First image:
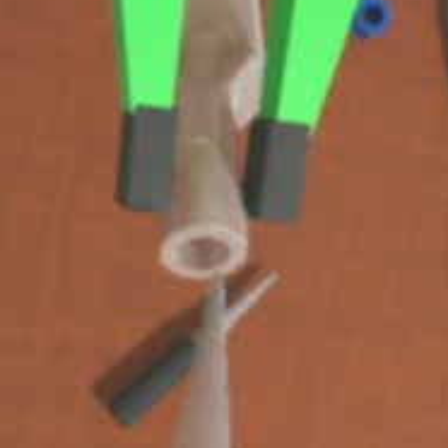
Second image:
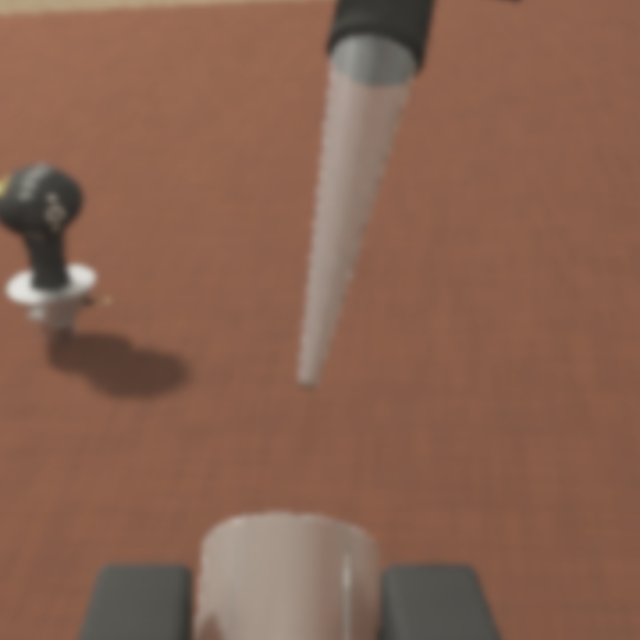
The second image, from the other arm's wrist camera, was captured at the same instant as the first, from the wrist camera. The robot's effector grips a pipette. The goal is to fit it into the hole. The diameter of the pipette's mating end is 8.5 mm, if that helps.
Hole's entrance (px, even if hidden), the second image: (292, 546)
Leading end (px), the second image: (307, 386)
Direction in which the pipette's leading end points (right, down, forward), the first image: [0.11, -0.77, 0.63]
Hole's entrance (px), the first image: (202, 254)
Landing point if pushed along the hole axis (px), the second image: (301, 505)
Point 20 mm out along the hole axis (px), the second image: (302, 350)

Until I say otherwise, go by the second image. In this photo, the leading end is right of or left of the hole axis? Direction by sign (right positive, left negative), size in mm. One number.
1

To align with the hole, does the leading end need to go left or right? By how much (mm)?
Left, 1 mm
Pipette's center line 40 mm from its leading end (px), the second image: (379, 36)
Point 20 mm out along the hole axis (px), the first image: (207, 352)
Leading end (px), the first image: (217, 274)
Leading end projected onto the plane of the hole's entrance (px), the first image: (214, 220)

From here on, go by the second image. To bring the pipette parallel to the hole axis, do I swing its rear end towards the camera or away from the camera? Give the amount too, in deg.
Away, 5°

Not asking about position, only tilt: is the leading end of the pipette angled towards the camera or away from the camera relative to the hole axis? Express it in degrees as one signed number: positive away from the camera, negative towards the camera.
5
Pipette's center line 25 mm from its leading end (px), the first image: (205, 406)
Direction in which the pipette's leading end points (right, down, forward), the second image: [-0.21, 0.85, -0.49]

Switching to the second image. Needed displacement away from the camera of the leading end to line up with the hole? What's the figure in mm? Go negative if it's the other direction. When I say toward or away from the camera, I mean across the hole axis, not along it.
10

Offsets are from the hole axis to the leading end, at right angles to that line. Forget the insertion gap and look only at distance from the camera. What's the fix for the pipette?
Move it away from the camera.

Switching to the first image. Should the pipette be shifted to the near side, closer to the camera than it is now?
No

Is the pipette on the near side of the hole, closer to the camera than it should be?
Yes
